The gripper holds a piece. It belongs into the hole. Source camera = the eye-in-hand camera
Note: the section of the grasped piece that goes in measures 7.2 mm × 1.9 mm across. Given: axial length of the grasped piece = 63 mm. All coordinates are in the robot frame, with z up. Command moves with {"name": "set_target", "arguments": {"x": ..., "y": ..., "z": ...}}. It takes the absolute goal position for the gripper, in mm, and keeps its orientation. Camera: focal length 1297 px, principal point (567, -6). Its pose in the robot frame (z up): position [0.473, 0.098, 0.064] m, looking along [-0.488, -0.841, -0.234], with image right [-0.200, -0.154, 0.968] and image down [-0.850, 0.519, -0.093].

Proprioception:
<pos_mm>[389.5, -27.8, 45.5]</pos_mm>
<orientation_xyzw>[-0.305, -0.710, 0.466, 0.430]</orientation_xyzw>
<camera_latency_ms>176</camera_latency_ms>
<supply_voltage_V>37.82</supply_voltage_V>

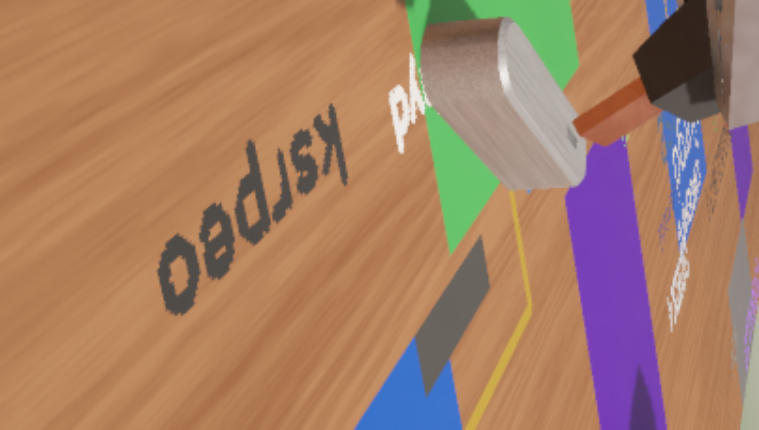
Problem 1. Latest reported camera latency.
176 ms
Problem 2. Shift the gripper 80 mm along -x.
{"name": "set_target", "arguments": {"x": 309.5, "y": -27.8, "z": 45.5}}
